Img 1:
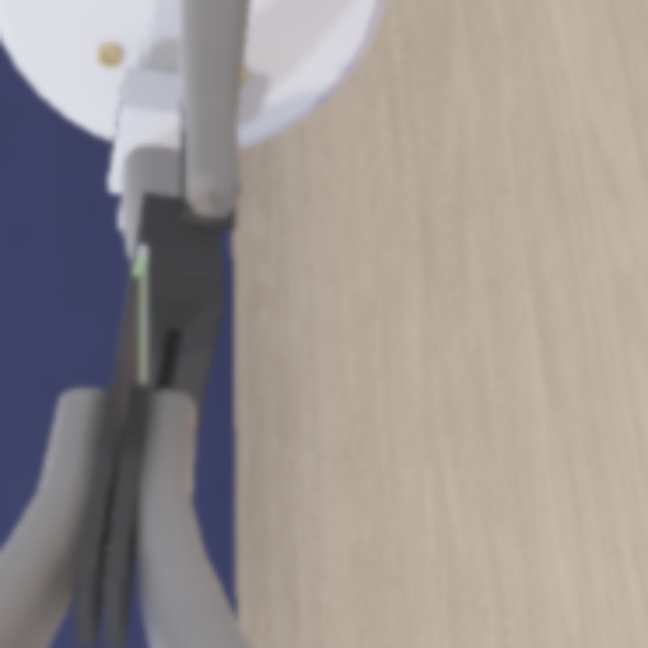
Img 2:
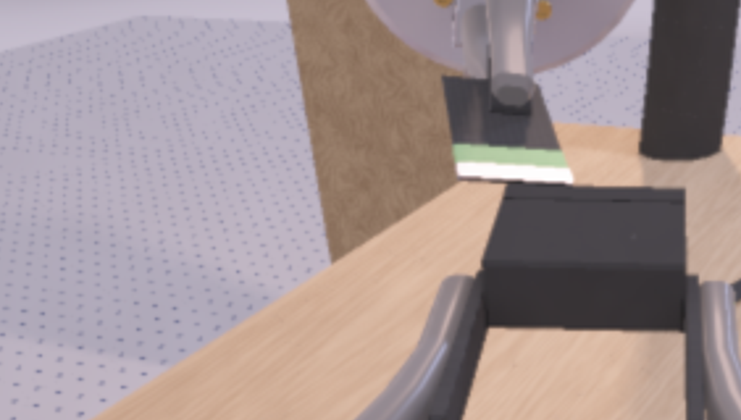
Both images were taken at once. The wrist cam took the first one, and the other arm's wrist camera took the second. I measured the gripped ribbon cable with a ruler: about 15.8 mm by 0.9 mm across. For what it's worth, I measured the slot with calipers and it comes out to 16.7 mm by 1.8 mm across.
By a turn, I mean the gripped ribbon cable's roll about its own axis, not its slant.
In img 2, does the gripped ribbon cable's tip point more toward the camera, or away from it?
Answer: toward
